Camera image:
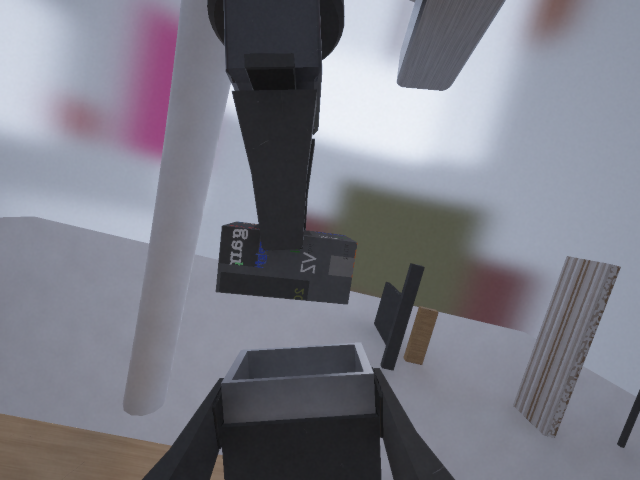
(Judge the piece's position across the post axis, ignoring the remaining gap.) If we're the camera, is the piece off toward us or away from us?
away from us

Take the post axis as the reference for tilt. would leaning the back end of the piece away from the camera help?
yes

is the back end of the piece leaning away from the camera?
no

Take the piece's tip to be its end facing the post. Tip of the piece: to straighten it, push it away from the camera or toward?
Toward

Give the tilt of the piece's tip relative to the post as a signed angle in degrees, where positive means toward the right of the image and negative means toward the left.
-10°

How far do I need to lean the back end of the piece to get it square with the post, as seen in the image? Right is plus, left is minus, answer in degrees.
-10°

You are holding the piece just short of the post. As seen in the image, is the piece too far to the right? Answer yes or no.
No
